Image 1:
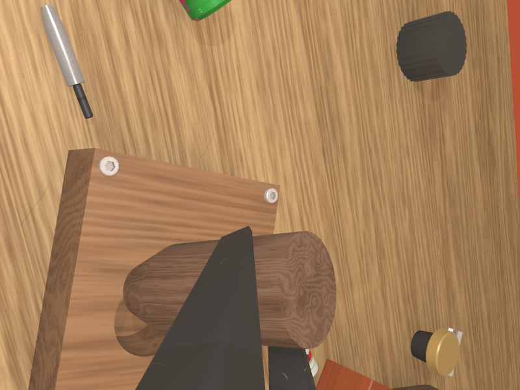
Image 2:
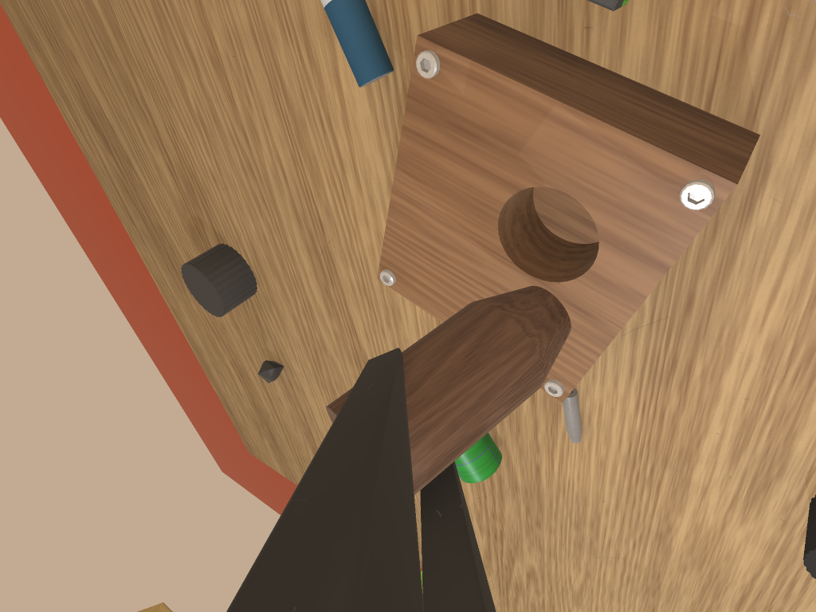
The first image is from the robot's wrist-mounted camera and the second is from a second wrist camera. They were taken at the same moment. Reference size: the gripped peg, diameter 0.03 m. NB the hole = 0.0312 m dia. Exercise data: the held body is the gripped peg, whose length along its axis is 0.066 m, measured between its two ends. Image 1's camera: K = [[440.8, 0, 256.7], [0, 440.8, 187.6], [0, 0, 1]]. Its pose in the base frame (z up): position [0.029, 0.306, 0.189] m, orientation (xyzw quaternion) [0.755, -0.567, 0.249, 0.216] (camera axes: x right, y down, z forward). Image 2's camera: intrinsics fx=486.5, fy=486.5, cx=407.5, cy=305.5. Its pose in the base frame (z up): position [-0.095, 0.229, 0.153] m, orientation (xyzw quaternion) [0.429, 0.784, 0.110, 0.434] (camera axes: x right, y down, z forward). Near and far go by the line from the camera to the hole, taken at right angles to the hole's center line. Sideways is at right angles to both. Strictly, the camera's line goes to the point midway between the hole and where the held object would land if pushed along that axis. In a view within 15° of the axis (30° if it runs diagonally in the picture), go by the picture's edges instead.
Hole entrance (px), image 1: (153,316)
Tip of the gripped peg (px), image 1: (144,290)
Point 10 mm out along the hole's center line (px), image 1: (165,323)
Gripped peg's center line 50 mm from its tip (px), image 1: (259,288)
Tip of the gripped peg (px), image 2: (546,312)
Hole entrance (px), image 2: (545,236)
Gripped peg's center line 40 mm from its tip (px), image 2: (442,393)
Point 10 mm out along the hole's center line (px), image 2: (530,253)
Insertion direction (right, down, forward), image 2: [0.59, -0.55, 0.60]
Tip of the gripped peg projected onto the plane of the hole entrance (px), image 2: (564,288)
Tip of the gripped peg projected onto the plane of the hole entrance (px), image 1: (129,282)
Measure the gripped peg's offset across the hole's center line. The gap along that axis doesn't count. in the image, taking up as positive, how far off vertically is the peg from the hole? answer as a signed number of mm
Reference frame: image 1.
+6.2 mm
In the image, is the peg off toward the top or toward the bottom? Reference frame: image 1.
Top
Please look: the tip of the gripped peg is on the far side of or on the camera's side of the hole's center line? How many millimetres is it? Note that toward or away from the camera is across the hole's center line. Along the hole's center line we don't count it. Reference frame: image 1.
Camera's side, 16.6 mm
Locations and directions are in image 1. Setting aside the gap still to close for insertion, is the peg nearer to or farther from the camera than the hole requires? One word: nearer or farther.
nearer
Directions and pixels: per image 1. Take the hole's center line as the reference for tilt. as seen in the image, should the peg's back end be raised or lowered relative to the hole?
it should be lowered.
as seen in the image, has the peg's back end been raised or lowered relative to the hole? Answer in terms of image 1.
it's been raised.
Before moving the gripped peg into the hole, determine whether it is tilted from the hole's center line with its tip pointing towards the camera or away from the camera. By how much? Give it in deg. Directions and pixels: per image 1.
Towards, 7°
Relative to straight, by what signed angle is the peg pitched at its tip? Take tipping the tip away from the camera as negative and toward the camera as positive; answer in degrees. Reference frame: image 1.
+7°
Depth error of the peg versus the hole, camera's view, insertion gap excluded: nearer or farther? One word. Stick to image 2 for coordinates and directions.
farther
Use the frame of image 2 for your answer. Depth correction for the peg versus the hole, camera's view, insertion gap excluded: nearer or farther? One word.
nearer
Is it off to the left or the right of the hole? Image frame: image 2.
right
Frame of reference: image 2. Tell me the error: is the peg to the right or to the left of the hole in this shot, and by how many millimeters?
To the right, 13.9 millimeters
